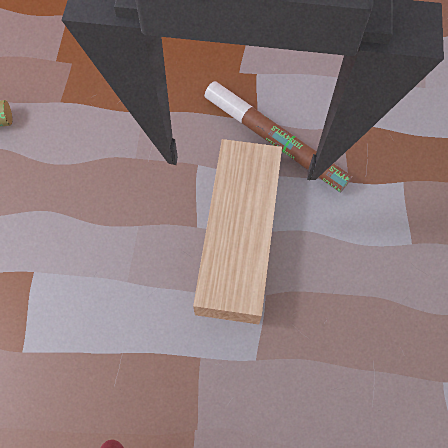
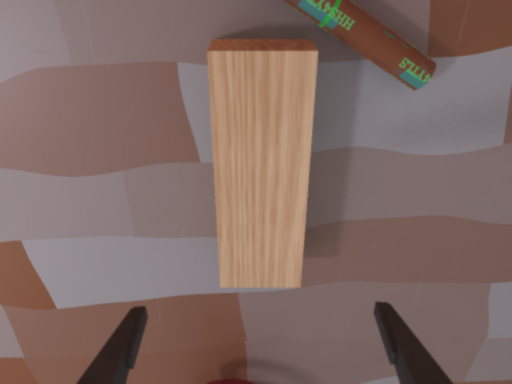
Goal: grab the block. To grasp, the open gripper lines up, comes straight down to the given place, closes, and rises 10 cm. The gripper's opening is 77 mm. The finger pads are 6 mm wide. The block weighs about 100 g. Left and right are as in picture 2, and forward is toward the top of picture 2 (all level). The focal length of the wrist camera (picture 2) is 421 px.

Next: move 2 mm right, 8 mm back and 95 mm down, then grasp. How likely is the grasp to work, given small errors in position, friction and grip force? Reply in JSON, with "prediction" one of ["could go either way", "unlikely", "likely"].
{"prediction": "likely"}
